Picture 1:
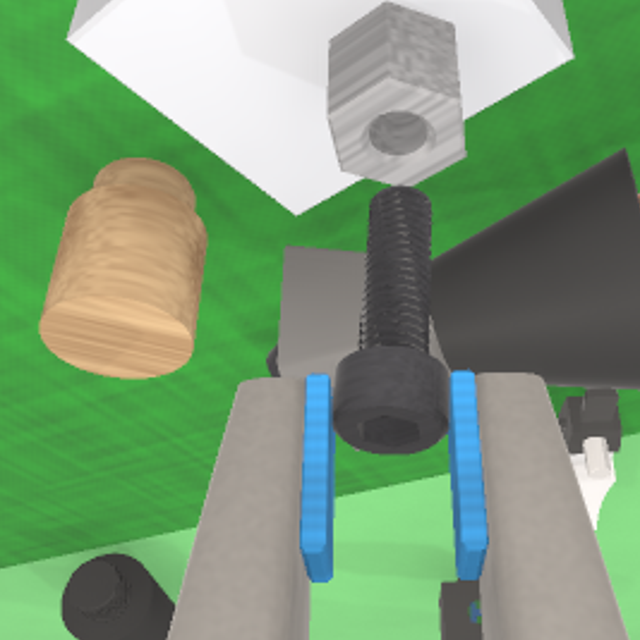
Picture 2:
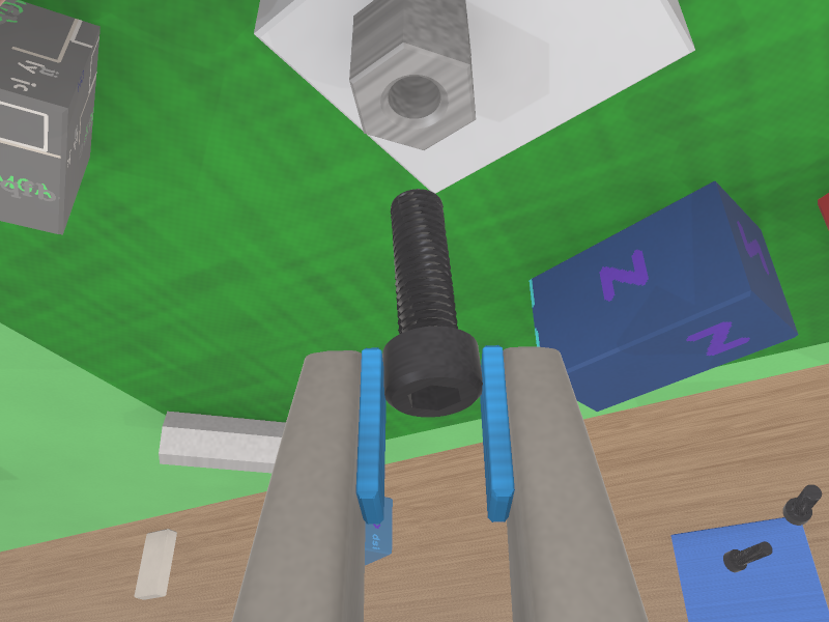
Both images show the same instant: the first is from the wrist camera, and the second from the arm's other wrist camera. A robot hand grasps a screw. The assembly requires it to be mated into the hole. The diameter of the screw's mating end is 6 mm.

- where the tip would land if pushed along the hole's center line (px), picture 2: [415, 127]
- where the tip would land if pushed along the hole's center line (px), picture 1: [397, 112]
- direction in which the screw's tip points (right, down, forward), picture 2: [-0.07, -0.83, 0.55]
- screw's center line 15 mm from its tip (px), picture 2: [427, 318]
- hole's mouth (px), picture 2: [414, 102]
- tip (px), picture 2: [416, 205]
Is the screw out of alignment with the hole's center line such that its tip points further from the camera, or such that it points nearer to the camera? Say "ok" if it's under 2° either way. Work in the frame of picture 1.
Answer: ok
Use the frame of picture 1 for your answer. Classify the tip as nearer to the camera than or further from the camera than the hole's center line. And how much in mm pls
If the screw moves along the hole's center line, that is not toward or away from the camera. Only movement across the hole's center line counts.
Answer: nearer, 3.7 mm
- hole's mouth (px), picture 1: [398, 139]
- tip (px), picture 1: [401, 205]
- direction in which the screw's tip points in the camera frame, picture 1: [0.06, -0.82, 0.57]
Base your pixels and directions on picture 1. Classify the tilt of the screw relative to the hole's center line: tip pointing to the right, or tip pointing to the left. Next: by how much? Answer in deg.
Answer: right, 4°
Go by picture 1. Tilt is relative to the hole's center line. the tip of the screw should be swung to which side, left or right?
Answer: left
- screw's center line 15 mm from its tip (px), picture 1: [394, 337]
